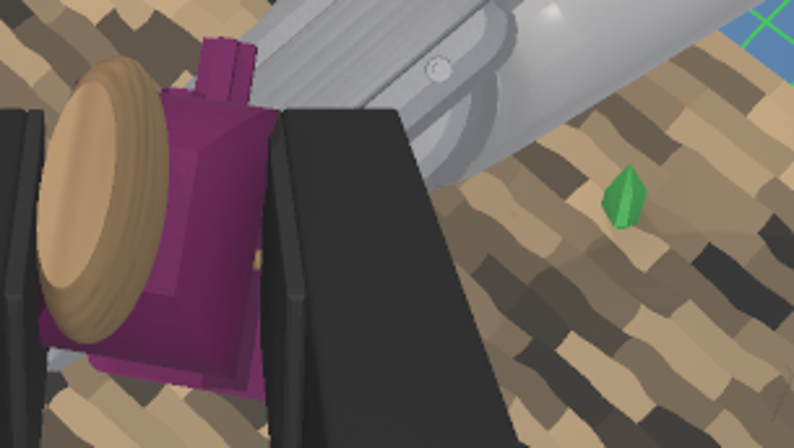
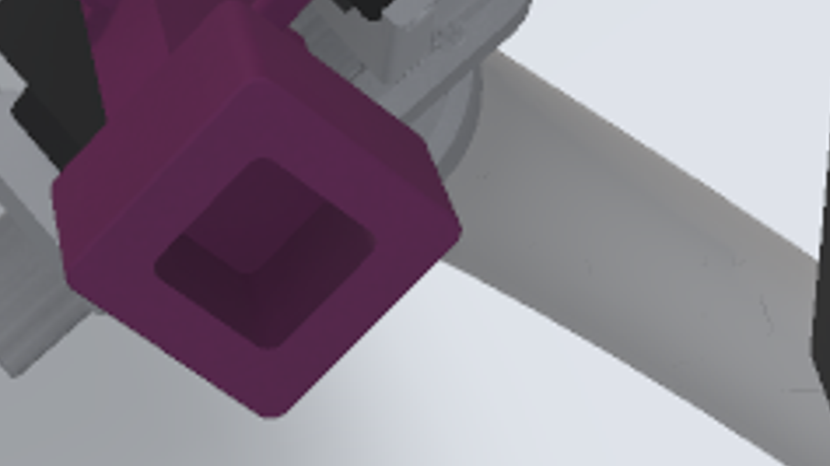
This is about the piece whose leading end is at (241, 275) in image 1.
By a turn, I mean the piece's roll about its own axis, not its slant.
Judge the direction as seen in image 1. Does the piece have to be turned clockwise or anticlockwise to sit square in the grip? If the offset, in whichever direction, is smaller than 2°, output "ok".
Anticlockwise

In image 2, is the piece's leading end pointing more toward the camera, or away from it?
Toward

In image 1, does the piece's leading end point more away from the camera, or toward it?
Away
